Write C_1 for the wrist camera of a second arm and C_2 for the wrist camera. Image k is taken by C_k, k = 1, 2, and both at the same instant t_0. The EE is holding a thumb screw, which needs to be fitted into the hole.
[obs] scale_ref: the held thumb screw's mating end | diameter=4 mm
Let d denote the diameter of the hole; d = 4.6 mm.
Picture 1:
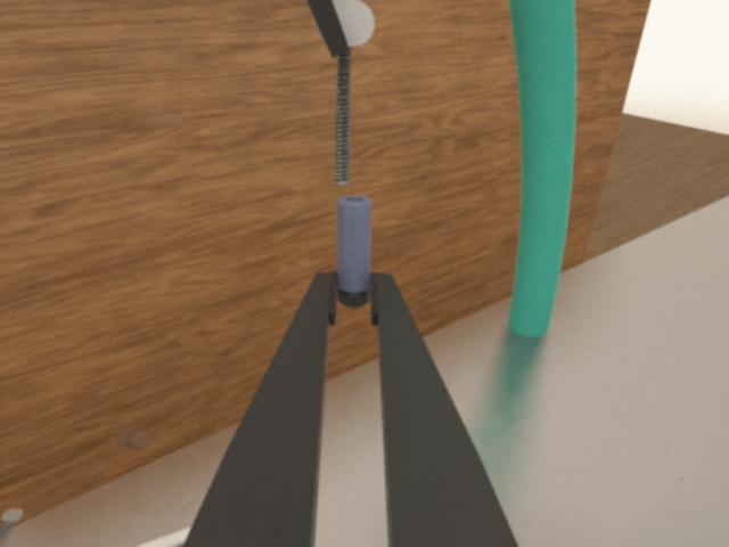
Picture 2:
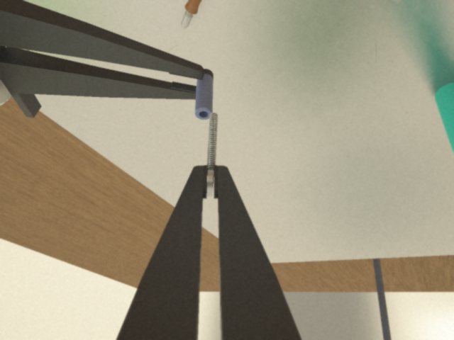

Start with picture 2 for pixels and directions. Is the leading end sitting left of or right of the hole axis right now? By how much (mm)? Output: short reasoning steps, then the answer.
Leading end at [213, 115], hole at [203, 114]
Gap along the axis ≈ 2.9 mm
Pushed straight in, it lands at [213, 110]
Its miss has a component of 10.2 px right
Scale that way ≈ 2.09 px/mm
Offset = 10.2 / 2.09 = 4.9 mm
So: 4.9 mm right
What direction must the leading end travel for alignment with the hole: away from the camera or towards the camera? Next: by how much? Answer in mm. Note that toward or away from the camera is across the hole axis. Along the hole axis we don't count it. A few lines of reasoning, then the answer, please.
Picture 2: leading end at [213, 115], hole at [203, 114]
Picture 1: leading end at [341, 182], hole at [354, 199]
Let g be the gap along the axis, d the offset away from picture 2's camera, and s the offset to the right in picture 2
s ≈ 4.9 mm
In picture 2 it looks 0.0 mm out along the axis: 0.75 g + 0.66 d - 0.01 s = 0.0
In picture 1 it looks -3.3 mm across the axis (right is positive): 1.0 d - 0.01 s = -3.3
Solving: g = 2.9 mm, d = -3.3 mm
So: 3.3 mm away
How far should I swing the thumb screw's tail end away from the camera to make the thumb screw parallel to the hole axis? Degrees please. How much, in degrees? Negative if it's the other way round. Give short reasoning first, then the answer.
If it were straight, the thumb screw would be seen about 49° from end-on
It's seen about 50° from end-on
Its tail end leans 50 - 49 = 1° away from the camera, so its leading end points towards the camera
So: -1
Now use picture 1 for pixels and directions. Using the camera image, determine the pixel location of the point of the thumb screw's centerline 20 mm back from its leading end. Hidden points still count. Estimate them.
[343, 100]
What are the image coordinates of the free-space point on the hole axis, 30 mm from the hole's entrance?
[355, 68]
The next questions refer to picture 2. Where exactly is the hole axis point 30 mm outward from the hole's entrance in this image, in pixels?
[201, 166]
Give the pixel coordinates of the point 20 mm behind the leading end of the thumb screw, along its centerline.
[211, 150]
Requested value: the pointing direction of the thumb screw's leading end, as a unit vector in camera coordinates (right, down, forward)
[0.02, -0.86, 0.50]
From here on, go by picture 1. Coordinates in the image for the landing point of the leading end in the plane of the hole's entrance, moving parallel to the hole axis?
[341, 194]
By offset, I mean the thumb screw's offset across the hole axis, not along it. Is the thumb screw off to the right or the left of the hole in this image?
The left
